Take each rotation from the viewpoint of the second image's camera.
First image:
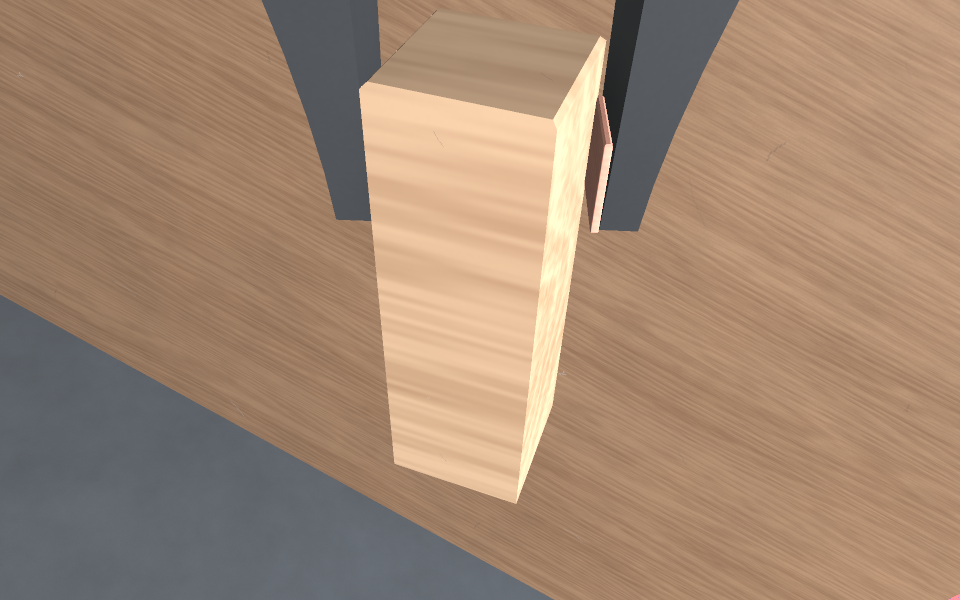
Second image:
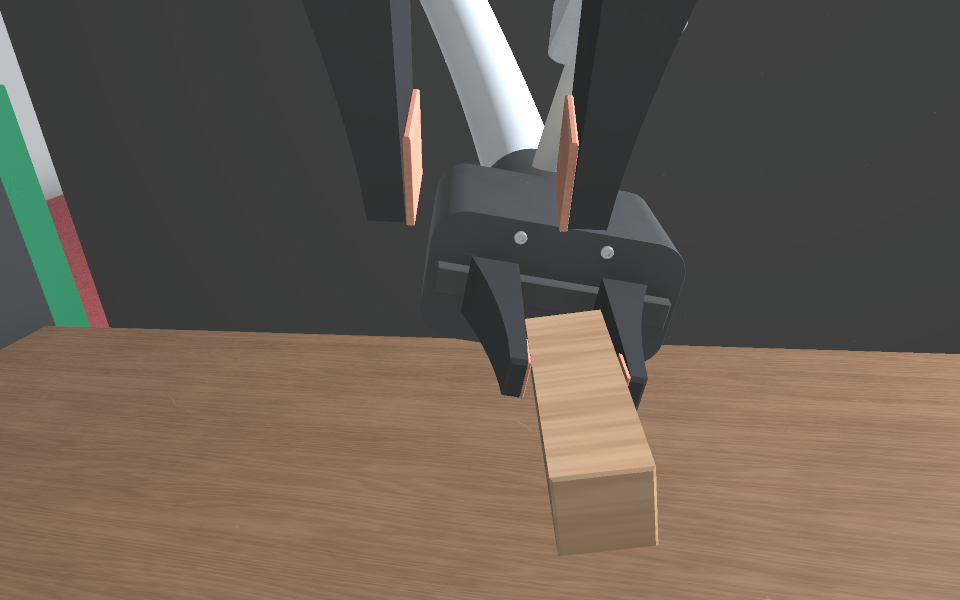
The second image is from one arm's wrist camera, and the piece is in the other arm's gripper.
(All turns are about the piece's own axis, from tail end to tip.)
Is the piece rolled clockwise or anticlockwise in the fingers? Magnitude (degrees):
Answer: 18° anticlockwise
